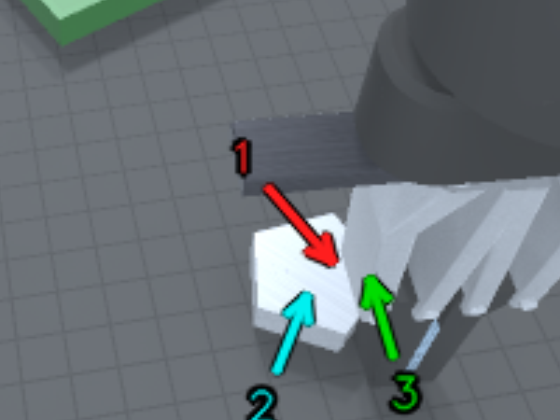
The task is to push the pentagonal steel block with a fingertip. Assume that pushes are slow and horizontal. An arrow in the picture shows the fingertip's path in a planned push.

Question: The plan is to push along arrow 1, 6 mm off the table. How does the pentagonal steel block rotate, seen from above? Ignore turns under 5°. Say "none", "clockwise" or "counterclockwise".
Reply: clockwise
